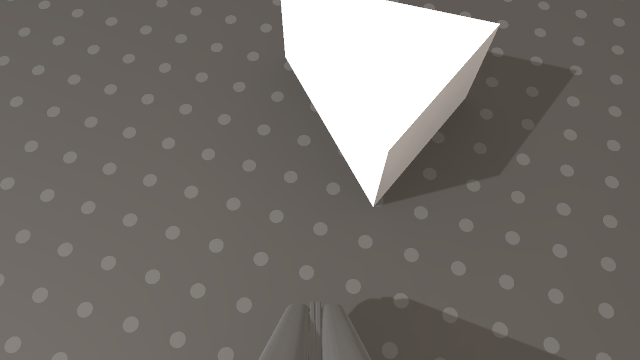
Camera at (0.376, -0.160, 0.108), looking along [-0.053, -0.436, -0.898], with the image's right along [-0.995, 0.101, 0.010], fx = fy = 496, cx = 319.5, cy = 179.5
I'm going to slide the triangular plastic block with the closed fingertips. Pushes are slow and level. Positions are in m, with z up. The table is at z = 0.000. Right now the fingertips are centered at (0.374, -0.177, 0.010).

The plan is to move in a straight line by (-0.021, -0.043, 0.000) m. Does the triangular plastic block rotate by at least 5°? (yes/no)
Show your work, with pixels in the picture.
The push goes from (315, 323) to (385, 128).
In the picture, it goes mostly up.
The center of mass is at (379, 84). Projected to the push's height, it's at (377, 94).
The push's line passes right of the center of mass.
Pushing up, right of the center of mass, turns it counterclockwise.
Answer: yes

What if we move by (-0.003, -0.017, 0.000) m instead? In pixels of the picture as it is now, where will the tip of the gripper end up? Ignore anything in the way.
(320, 241)

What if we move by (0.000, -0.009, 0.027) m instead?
(309, 231)

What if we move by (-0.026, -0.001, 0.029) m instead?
(494, 259)
